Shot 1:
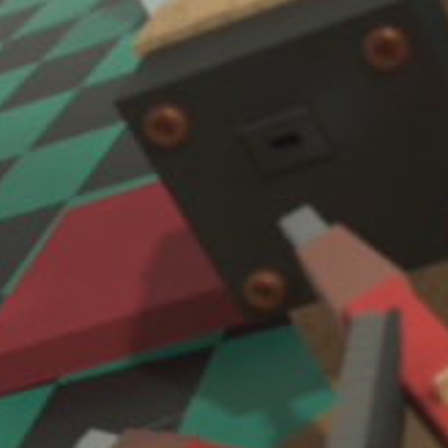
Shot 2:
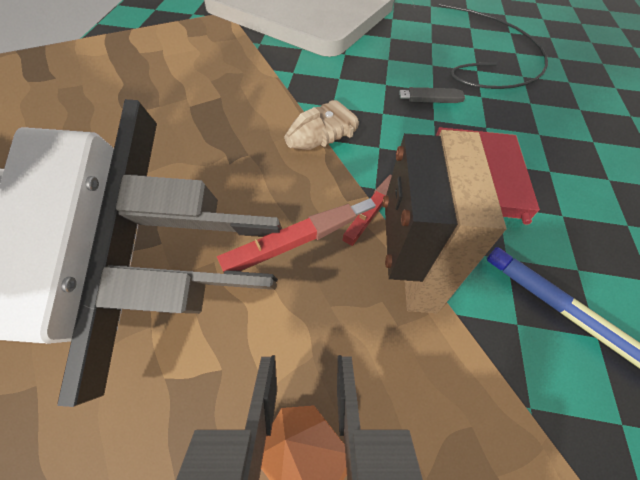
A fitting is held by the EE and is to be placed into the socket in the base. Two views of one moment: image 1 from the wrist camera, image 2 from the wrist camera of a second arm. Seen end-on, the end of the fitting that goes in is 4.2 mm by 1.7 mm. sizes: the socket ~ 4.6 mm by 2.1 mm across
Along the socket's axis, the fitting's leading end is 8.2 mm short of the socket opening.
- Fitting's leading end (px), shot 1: (295, 218)
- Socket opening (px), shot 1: (285, 142)
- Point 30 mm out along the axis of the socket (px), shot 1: (231, 291)
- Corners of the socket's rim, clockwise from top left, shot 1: (266, 141), (297, 131), (303, 143), (273, 154)
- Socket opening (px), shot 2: (396, 193)
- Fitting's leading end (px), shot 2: (372, 202)
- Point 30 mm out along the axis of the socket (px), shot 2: (319, 187)
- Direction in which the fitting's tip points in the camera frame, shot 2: [0.88, -0.39, 0.27]
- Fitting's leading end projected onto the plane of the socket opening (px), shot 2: (392, 204)
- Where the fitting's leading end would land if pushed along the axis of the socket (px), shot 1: (306, 182)
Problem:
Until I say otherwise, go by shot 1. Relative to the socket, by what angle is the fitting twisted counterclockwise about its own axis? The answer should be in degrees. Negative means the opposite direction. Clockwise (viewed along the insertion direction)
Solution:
-5
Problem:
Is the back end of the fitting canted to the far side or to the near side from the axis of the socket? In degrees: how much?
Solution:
Near side, 21 degrees
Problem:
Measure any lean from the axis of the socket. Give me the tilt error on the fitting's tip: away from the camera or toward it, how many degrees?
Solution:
Away from the camera, 21°
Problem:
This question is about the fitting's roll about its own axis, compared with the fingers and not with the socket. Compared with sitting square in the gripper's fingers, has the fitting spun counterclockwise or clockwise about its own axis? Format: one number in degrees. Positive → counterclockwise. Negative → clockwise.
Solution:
20
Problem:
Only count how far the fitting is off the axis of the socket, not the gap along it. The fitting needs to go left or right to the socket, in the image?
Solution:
Left
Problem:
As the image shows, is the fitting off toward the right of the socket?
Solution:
Yes
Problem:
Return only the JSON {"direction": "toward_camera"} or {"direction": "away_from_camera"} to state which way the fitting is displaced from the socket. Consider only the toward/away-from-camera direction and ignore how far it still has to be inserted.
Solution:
{"direction": "away_from_camera"}
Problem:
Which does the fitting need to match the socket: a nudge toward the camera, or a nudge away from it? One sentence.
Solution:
It needs a nudge toward the camera.
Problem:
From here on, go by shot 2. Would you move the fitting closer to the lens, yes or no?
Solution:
Yes
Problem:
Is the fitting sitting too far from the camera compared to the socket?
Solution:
Yes
